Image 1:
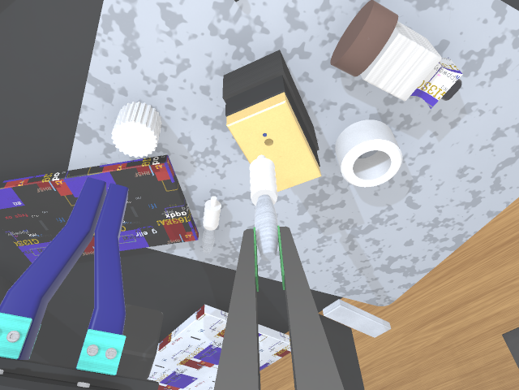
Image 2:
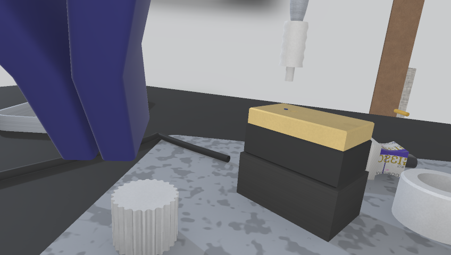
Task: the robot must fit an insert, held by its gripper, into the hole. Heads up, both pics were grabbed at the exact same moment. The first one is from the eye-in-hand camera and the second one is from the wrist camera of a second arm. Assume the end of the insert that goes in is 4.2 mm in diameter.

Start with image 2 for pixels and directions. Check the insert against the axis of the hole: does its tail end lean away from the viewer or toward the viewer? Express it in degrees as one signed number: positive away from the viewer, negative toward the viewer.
0
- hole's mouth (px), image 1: (268, 142)
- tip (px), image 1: (261, 158)
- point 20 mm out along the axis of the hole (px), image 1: (271, 167)
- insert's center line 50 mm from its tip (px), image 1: (267, 239)
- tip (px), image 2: (288, 81)
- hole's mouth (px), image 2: (294, 111)
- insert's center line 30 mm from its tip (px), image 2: (297, 16)
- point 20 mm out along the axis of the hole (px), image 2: (299, 71)
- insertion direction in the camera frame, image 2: [-0.07, 0.96, 0.27]
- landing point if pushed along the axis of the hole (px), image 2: (284, 110)
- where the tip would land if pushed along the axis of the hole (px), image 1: (260, 139)
